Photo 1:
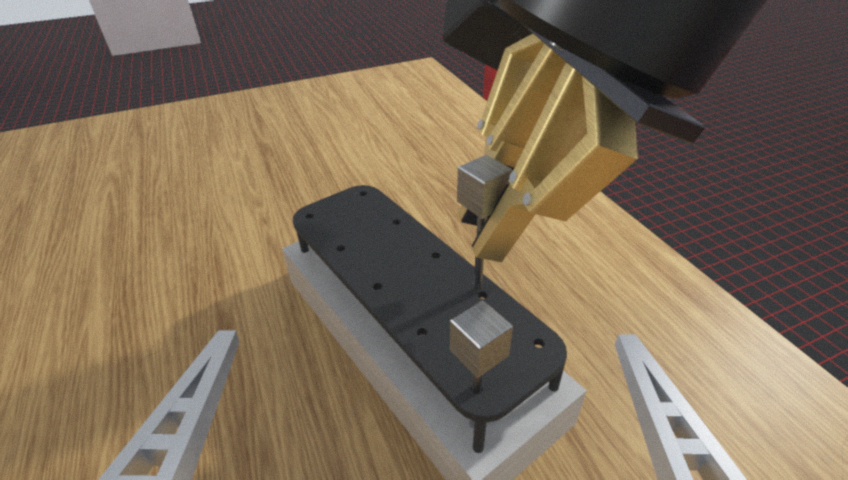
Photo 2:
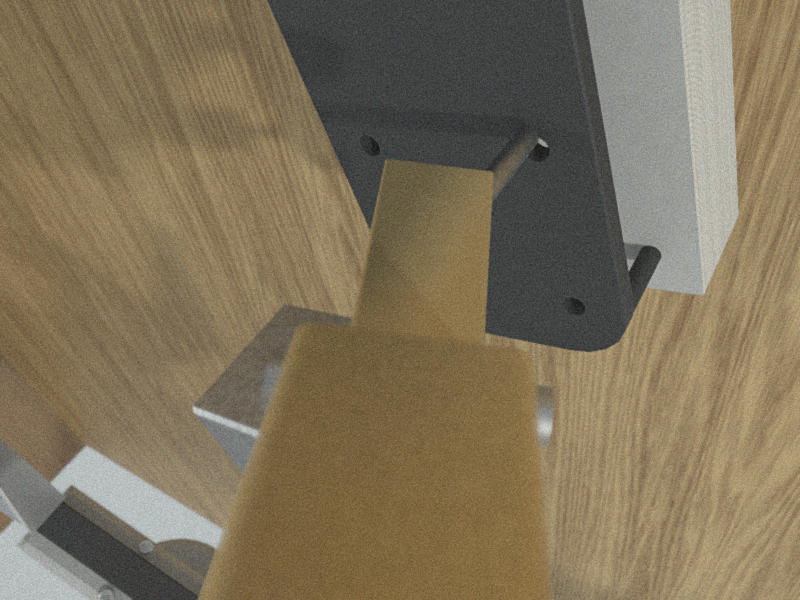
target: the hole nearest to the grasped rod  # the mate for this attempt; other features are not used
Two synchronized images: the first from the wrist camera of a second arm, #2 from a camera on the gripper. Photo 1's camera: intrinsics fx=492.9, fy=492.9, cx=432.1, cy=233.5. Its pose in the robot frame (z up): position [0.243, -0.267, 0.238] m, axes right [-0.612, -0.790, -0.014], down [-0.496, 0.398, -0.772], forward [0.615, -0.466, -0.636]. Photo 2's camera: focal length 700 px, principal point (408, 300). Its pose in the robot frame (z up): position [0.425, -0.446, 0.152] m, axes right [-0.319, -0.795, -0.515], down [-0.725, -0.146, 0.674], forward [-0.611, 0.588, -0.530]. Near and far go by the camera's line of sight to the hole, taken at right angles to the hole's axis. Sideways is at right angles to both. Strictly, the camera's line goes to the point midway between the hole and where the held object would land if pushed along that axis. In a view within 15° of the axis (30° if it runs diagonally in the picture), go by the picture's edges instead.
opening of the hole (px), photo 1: (482, 295)
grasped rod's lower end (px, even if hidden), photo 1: (477, 288)
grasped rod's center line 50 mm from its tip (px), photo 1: (482, 207)
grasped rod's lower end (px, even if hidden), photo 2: (528, 134)
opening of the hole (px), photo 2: (535, 149)
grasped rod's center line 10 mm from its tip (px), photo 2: (501, 168)
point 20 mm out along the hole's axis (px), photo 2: (482, 220)
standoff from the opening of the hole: 1.5 mm
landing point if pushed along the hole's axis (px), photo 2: (531, 129)
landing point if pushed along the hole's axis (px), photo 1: (477, 290)

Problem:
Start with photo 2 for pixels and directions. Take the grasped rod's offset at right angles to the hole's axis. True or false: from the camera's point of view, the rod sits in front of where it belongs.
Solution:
True

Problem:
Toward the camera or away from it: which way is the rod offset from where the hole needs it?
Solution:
Toward

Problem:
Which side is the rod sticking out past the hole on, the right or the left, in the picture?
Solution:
left

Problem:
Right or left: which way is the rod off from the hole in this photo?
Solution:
It's off to the left.

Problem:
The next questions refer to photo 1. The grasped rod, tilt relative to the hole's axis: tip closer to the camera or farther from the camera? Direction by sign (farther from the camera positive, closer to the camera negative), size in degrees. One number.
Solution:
0
